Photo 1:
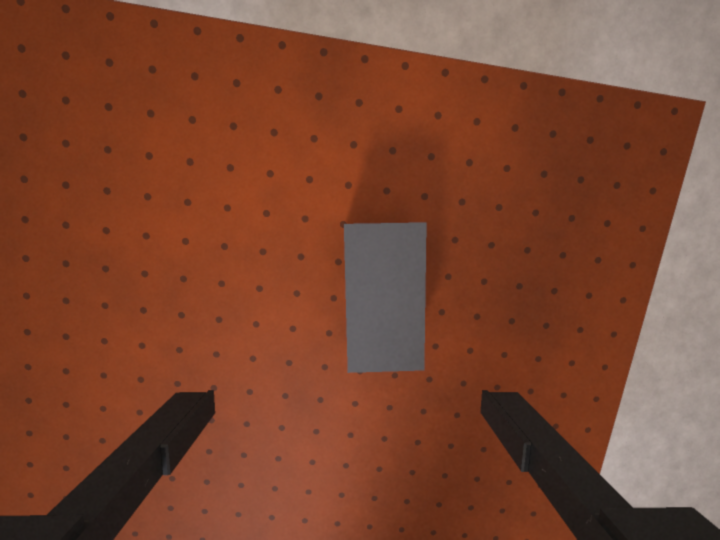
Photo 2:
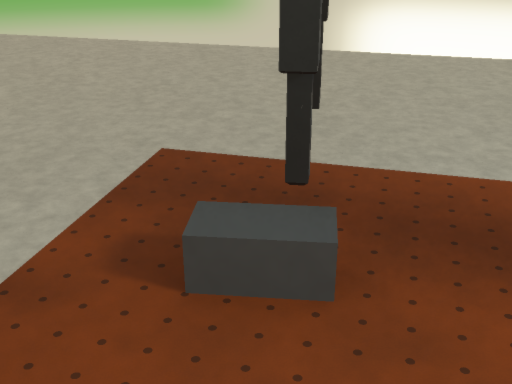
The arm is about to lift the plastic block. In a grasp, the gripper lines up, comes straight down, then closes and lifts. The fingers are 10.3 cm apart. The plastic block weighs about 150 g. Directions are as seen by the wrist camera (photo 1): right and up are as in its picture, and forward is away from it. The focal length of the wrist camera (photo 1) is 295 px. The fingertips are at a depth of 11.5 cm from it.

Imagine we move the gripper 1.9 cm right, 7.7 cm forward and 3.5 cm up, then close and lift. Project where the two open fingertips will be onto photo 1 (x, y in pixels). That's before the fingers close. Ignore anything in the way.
(302, 293) and (460, 294)

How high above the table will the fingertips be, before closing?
1.9 cm

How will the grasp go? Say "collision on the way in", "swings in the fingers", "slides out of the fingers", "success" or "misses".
success

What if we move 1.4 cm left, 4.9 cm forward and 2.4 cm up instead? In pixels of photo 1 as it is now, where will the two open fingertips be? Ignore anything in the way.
(233, 317) and (420, 319)

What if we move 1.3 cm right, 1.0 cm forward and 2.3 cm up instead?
(257, 335) and (500, 336)

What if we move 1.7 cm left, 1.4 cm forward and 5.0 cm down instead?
(192, 503) and (429, 500)

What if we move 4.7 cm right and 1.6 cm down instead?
(338, 444) and (600, 442)
